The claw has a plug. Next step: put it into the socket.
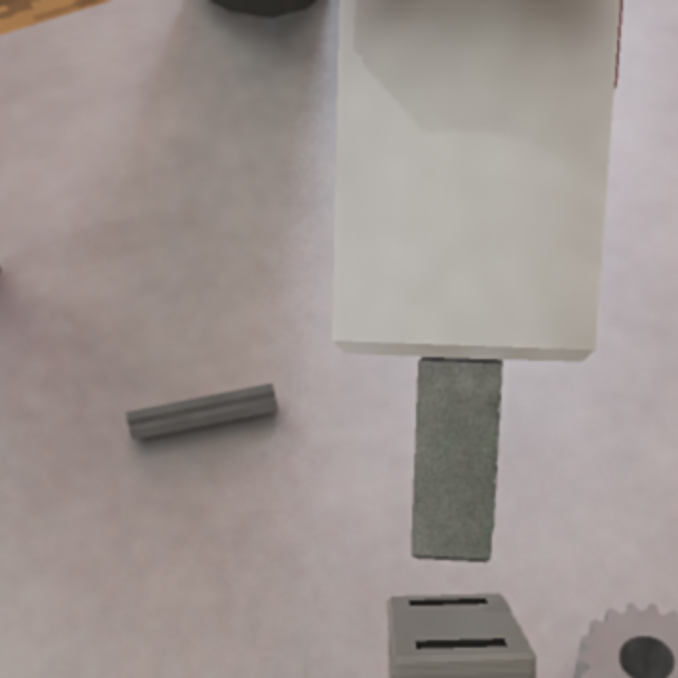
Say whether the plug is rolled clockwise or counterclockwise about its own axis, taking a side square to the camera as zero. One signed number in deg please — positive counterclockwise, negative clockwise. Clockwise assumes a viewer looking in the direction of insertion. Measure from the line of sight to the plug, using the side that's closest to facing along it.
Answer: -3

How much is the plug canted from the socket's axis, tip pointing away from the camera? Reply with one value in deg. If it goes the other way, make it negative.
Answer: 0

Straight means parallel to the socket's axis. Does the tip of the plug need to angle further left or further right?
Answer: Further right

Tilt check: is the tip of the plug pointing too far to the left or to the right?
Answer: left

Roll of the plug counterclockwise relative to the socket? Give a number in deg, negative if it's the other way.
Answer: -8

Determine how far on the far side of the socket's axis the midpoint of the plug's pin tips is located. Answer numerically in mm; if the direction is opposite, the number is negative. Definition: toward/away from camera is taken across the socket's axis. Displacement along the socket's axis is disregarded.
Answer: +3

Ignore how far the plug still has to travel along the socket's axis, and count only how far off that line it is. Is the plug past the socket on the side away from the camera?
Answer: Yes

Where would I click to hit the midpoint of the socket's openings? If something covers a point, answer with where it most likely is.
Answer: (454, 621)

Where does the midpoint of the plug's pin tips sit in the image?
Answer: (455, 544)

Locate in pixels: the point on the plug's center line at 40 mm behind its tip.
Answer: (478, 40)

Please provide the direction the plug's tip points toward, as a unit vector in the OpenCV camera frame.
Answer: [-0.03, 0.98, 0.19]

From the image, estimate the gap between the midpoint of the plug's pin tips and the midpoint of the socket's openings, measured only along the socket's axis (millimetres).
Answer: 6 mm

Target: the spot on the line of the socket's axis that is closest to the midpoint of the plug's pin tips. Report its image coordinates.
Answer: (453, 551)

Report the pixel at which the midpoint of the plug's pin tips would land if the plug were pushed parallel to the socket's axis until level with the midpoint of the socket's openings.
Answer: (456, 611)

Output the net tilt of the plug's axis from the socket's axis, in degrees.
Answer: 3°
